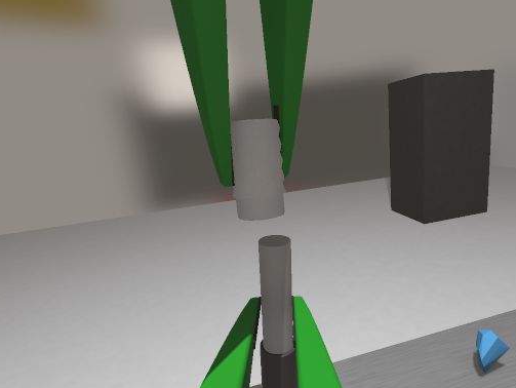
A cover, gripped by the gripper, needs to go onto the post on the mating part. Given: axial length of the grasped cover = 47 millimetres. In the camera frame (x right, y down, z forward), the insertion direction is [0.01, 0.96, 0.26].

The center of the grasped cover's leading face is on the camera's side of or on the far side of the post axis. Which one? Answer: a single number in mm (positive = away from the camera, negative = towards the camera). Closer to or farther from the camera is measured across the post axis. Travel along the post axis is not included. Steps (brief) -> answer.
Leading end at [261, 214], post at [274, 240]
Gap along the axis ≈ 13.7 mm
Pushed straight on, it lands at [262, 239]
Its miss has a component of 1.4 px away from the camera
Scale that way ≈ 0.7 px/mm
Offset = 1.4 / 0.7 = 2.0 mm
=> 2.0

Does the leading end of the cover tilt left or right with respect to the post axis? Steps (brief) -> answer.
Leading end at [261, 214]
30 mm back along its center line: [255, 156]
If it were straight, that would be at [259, 156]
The difference has a component of 3.7 px left
At about 2.04 px/mm, that's 3.7 / 2.04 = 1.8 mm
Its rear end leans asin(1.8 / 30) = 3° that way, so its leading end points right
=> right

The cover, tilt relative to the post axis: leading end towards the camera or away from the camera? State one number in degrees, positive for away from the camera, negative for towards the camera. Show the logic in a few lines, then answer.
If it were straight, the cover would be seen about 73° from end-on
It's seen about 78° from end-on
Its rear end leans 78 - 73 = 5° away from the camera, so its leading end points towards the camera
=> -5

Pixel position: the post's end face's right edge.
[290, 239]

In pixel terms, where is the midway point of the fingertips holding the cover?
[256, 181]

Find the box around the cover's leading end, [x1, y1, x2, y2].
[238, 209, 284, 220]

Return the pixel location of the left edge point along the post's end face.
[258, 241]

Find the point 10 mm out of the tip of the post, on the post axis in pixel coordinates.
[274, 222]

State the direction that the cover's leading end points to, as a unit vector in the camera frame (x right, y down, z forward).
[0.08, 0.98, 0.19]

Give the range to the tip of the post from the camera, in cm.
16.9 cm

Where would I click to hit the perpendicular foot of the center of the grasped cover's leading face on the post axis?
[273, 215]
